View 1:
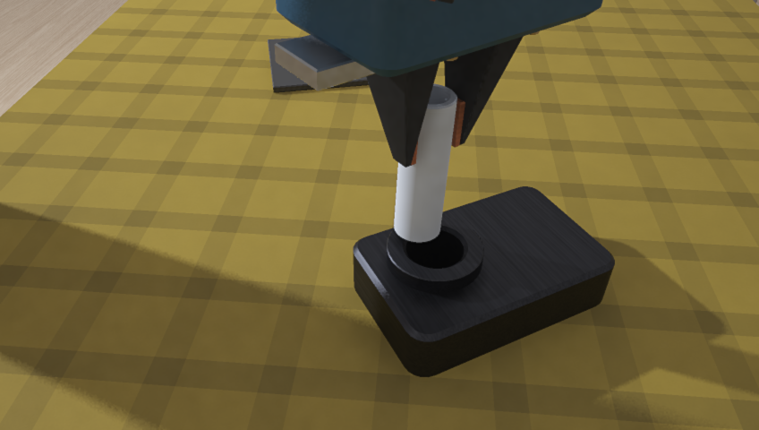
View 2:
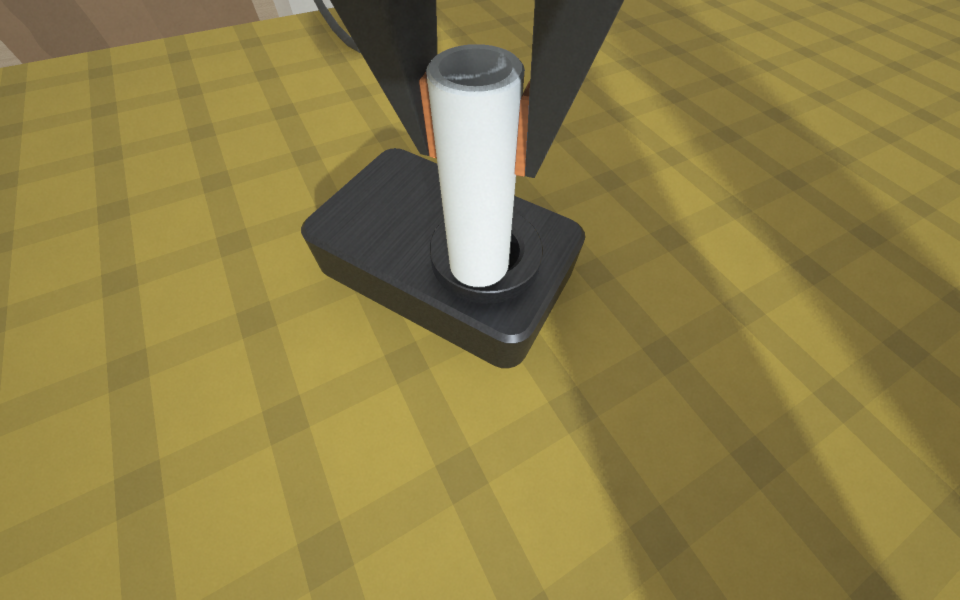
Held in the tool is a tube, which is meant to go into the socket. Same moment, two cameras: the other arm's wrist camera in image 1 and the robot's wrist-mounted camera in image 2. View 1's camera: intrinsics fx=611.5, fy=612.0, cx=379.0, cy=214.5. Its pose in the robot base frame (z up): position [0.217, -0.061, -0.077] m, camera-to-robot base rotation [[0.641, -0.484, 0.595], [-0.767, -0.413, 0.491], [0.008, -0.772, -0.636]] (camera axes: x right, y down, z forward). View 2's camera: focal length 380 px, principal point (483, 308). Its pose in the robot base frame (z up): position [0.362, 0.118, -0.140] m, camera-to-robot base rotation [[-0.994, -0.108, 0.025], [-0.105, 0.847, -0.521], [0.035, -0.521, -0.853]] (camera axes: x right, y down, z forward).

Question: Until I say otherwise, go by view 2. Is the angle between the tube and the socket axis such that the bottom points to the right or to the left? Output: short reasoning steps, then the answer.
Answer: Bottom at (479, 262)
50 mm back along its center line: (476, 106)
If it were straight, that would be at (485, 107)
The difference has a component of 9.4 px to the left
At about 4.97 px/mm, that's 9.4 / 4.97 = 1.9 mm
Its top leans asin(1.9 / 50) = 2° that way, so its bottom points to the right
=> right

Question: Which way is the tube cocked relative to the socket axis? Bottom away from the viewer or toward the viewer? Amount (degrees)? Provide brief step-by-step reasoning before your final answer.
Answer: If it were straight, the tube would be seen about 38° from end-on
It's seen about 39° from end-on
Its top leans 39 - 38 = 1° away from the viewer, so its bottom points toward the viewer
=> 1 degree toward

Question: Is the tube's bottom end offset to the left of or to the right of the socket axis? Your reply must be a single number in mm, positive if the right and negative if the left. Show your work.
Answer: Bottom at (479, 262), socket at (486, 245)
Gap along the axis ≈ 3.0 mm
Pushed straight in, it lands at (478, 268)
Its miss has a component of 6.4 px to the left
Scale that way ≈ 3.06 px/mm
Offset = 6.4 / 3.06 = 2.1 mm
=> -2.1

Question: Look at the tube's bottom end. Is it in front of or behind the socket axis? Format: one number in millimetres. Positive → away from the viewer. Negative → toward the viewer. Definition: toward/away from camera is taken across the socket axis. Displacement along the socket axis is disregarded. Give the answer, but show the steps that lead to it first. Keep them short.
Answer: View 2: bottom at (479, 262), socket at (486, 245)
View 1: bottom at (417, 227), socket at (435, 245)
Let g be the gap along the axis, d the offset away from view 2's camera, and s the offset to the right in view 2
s ≈ -2.1 mm
In view 2 it looks -5.6 mm out along the axis: 0.65 g + 0.76 d + 0.01 s = -5.6
In view 1 it looks 6.6 mm out along the axis: 0.74 g - 0.32 d - 0.59 s = 6.6
Solving: g = 3.0 mm, d = -9.9 mm
=> -9.9

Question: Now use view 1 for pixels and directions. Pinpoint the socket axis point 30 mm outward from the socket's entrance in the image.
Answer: (440, 183)

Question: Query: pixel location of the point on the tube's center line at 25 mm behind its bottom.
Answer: (422, 174)

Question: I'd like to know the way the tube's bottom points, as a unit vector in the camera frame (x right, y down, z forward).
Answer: [-0.04, 0.79, 0.62]

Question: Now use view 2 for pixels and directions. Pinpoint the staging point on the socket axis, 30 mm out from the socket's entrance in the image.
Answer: (491, 170)

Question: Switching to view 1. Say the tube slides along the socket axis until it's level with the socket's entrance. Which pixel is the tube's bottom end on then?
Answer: (416, 232)

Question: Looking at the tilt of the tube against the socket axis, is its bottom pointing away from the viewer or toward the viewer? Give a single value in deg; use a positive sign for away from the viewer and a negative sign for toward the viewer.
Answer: -2
